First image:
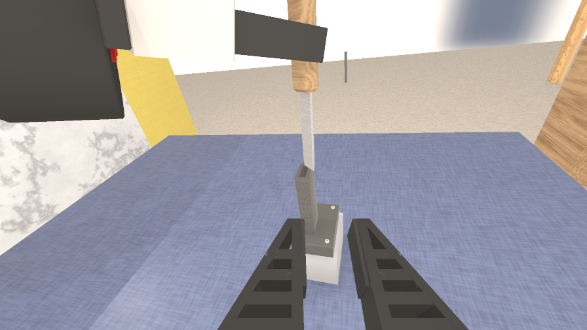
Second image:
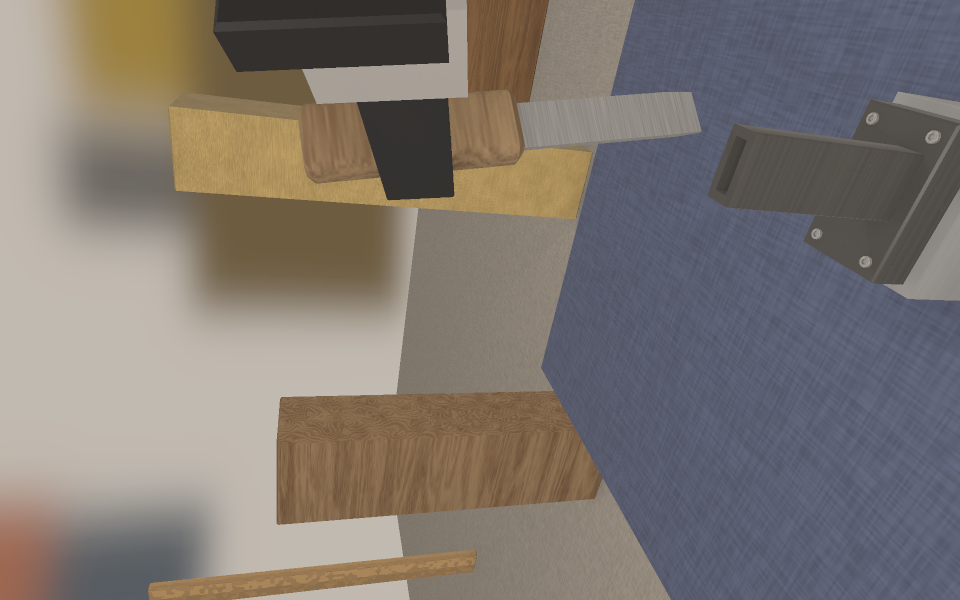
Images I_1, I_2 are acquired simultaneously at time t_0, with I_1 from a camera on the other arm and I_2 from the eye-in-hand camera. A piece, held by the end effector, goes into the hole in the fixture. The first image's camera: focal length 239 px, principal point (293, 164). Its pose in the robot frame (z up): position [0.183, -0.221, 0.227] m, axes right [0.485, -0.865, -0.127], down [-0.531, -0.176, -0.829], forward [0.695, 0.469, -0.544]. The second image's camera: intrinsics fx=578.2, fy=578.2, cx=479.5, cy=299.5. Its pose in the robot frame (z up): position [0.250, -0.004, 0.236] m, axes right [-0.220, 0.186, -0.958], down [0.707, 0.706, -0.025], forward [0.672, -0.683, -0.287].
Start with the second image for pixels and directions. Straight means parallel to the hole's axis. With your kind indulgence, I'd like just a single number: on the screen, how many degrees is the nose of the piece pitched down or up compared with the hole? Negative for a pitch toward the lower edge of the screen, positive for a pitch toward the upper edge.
+11°
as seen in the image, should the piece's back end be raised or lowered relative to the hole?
it should be raised.
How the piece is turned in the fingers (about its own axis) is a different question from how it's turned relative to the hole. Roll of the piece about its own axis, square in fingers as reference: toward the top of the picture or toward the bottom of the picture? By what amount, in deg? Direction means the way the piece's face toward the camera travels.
Down, 5°
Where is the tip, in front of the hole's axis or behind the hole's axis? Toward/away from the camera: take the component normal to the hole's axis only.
Behind
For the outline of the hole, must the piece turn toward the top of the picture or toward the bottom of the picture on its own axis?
Down
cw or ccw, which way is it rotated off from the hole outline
ccw
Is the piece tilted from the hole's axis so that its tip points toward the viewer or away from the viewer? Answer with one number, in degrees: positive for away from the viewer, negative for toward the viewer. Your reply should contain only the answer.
-2
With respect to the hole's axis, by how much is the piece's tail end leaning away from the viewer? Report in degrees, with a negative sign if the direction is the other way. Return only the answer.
2
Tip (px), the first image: (309, 167)
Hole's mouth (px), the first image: (304, 171)
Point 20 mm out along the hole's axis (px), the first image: (301, 150)
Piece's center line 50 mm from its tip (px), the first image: (305, 98)
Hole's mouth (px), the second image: (730, 166)
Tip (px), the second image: (695, 112)
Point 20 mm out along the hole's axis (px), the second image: (673, 159)
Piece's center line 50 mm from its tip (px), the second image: (533, 125)
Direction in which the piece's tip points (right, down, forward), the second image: [0.97, -0.14, 0.19]
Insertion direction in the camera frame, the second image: [0.96, 0.02, 0.29]
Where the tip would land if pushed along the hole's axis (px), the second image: (730, 117)
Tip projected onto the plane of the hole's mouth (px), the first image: (310, 180)
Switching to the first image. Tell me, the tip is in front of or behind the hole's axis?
In front
